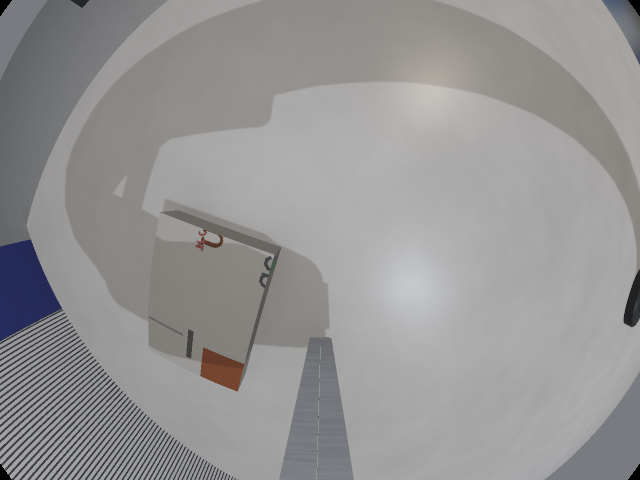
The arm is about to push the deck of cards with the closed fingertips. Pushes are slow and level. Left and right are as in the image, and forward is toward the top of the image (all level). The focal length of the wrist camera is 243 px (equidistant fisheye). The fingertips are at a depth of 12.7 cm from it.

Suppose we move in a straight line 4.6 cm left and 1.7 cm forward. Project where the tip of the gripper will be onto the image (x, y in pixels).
(238, 315)

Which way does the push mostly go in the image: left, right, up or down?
left

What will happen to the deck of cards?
It slides along with almost no turn.

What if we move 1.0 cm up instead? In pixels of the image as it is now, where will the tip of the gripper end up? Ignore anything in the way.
(320, 354)

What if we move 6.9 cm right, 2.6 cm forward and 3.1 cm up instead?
(470, 322)
